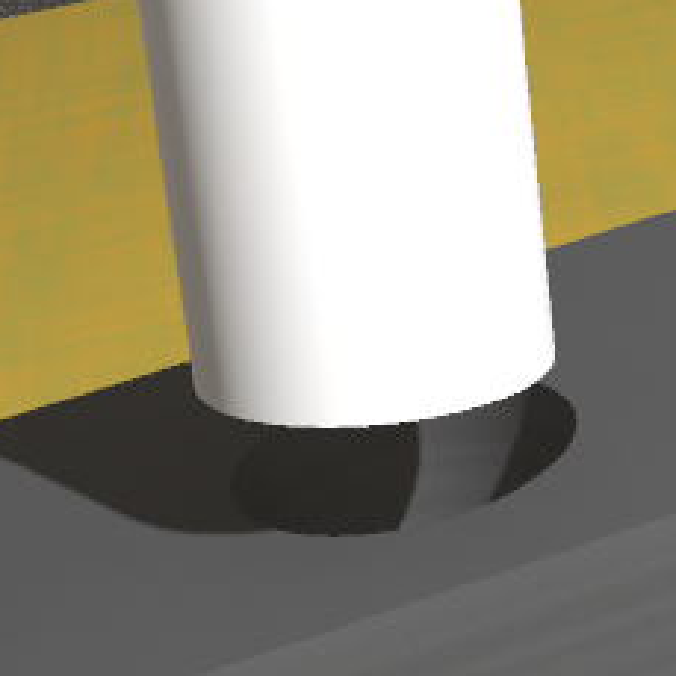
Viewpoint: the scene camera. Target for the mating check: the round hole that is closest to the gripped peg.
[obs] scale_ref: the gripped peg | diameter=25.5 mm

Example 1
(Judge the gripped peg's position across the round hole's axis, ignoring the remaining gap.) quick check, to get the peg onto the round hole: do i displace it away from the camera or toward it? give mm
away from the camera, 6.6 mm
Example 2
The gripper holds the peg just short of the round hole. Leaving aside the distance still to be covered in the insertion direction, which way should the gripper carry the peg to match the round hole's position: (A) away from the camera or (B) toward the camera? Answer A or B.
A
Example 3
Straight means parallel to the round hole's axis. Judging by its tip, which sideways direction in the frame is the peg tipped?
Left
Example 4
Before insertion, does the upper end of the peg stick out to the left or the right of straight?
right
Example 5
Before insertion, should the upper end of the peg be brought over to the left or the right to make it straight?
left
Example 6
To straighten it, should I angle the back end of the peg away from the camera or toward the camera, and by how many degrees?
Toward the camera, 5 degrees
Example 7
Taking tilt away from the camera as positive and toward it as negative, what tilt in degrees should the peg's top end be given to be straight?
-5°
